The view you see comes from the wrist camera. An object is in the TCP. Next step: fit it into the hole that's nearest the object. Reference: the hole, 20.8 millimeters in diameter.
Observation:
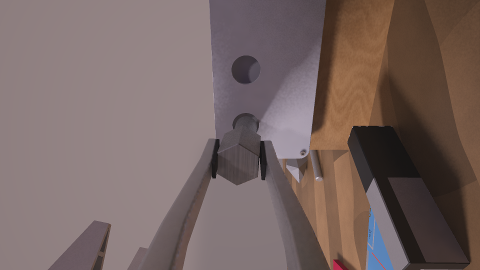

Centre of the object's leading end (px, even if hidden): (246, 125)
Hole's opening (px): (245, 125)
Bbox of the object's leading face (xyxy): [238, 117, 254, 133]
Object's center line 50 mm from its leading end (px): (240, 154)
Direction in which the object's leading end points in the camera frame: [0.10, -0.38, 0.92]
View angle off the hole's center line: 24 deg
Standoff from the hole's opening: 1.9 mm
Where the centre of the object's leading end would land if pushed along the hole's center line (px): (246, 124)
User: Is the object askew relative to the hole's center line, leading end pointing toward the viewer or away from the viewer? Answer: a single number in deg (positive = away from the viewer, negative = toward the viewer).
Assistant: 4
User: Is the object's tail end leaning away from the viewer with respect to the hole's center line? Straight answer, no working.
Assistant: No
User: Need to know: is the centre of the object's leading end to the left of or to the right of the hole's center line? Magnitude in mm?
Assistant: Right, 0.4 mm
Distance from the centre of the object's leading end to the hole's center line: 0.8 mm
